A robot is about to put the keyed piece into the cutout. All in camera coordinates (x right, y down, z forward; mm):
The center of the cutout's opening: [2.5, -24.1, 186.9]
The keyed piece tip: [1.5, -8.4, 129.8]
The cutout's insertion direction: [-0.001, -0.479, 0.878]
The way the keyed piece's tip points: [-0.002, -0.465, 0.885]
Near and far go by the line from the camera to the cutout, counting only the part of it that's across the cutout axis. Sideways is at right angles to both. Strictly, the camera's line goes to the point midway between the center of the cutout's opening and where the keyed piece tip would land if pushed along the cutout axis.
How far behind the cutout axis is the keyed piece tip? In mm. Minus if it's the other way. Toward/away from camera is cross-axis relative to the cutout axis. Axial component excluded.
-14
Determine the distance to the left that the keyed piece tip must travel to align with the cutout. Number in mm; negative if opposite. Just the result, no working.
-1
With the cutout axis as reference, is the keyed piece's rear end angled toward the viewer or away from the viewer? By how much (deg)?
Toward, 1°
